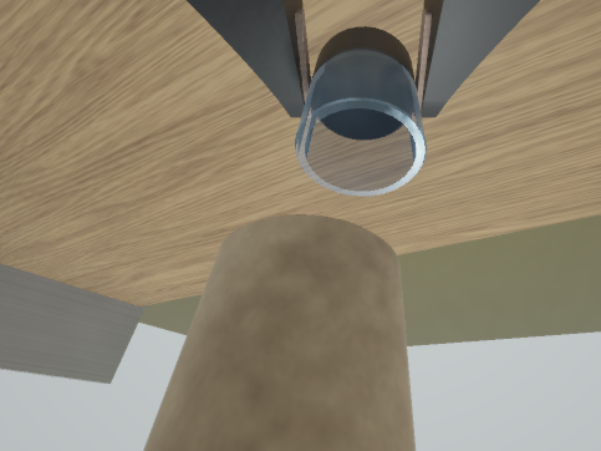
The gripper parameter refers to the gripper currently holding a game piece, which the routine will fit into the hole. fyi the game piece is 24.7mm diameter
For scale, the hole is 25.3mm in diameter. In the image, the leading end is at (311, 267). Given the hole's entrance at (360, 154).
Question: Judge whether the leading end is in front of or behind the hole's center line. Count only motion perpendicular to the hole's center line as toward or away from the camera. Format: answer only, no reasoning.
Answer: In front
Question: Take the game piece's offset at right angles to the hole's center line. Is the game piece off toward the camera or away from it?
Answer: toward
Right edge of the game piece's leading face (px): (394, 271)
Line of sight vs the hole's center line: 43°
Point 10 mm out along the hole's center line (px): (358, 187)
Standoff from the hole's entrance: 32 mm
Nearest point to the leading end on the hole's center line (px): (353, 292)
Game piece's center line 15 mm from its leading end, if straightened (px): (291, 399)
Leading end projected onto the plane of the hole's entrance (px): (332, 127)
